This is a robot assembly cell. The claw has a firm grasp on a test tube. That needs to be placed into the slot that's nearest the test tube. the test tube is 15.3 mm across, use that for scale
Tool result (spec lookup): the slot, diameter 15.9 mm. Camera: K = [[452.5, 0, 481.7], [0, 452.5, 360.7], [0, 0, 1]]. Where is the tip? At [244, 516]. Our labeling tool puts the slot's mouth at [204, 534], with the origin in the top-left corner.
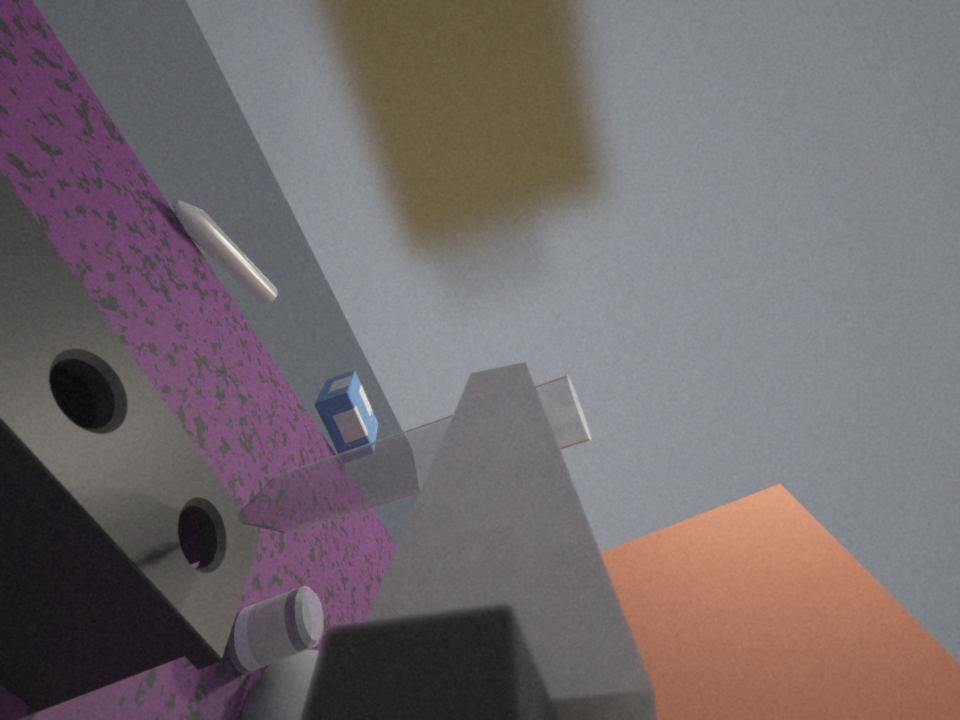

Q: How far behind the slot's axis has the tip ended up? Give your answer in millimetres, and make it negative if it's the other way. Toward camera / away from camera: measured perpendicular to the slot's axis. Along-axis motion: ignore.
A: 6.1
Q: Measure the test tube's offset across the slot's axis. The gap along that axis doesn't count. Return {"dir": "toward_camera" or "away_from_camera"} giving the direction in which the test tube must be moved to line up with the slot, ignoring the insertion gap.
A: {"dir": "toward_camera"}
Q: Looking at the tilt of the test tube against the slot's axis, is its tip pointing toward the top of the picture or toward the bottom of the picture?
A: up
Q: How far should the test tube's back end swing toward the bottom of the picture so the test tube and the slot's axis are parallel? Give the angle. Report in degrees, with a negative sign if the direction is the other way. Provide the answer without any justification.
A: -2
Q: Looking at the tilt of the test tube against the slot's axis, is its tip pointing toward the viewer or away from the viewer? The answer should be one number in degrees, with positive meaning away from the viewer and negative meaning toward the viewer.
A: 16
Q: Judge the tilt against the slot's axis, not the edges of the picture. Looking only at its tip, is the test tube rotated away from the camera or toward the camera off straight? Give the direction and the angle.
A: Away from the camera, 16°
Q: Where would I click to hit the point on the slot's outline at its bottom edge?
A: [211, 565]
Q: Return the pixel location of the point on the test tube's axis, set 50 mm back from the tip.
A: [406, 463]
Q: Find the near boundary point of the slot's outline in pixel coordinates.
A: [184, 541]
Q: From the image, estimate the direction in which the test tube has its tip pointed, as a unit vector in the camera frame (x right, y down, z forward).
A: [-0.91, 0.34, 0.23]
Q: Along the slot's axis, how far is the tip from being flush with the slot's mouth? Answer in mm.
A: 7.5 mm
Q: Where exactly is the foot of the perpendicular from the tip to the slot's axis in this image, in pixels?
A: [232, 523]
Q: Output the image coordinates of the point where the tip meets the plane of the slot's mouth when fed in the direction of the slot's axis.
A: [217, 526]
